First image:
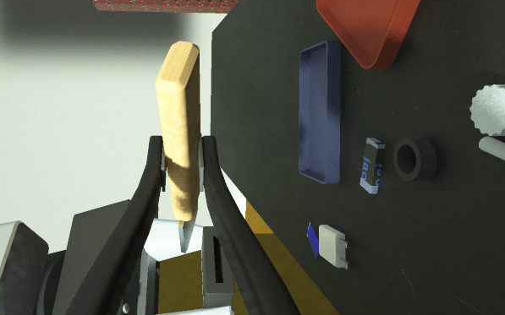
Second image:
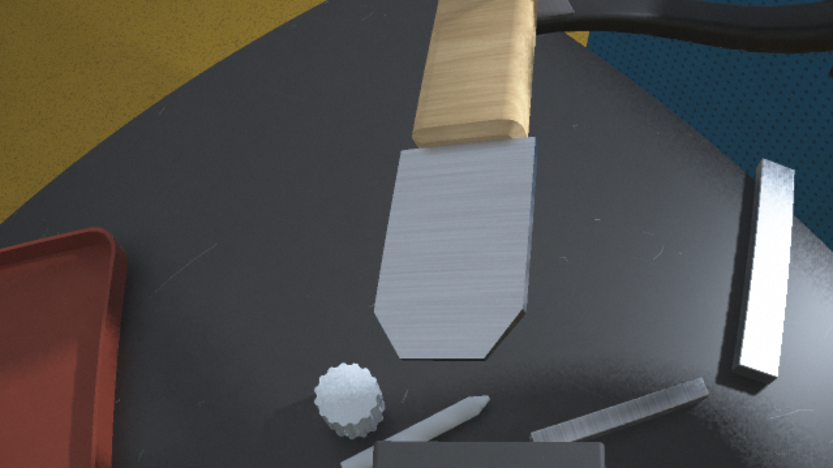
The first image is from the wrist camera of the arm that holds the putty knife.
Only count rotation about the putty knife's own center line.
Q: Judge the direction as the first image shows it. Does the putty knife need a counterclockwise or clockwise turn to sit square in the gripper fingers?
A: Counterclockwise
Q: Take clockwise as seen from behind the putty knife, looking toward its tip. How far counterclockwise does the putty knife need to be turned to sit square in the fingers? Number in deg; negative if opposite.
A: 16
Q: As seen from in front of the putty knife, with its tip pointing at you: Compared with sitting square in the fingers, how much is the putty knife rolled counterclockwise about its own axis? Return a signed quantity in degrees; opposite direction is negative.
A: 16
